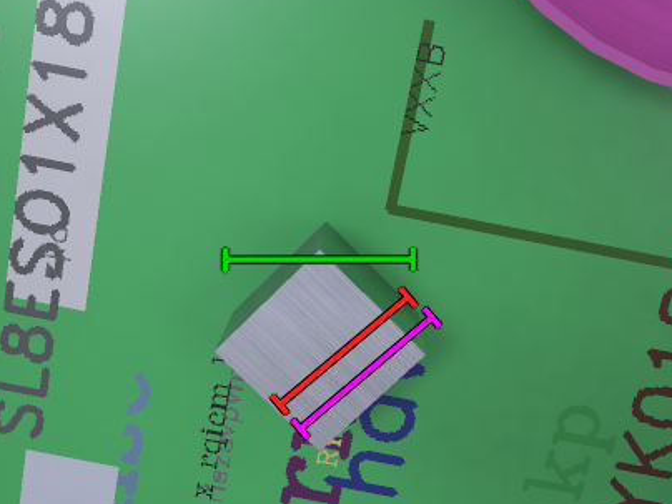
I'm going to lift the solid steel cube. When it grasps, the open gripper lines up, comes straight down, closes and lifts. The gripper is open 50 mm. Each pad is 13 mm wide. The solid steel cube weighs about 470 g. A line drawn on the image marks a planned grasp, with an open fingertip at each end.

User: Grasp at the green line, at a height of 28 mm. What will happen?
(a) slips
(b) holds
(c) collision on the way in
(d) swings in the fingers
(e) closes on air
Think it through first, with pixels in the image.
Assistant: Open fingertips: (225, 259) and (413, 259)
Way in: clear.
The fingers overlap it by 11 mm from their tips.
They meet a corner or a slope.
That's too steep for friction to hold.
Answer: a
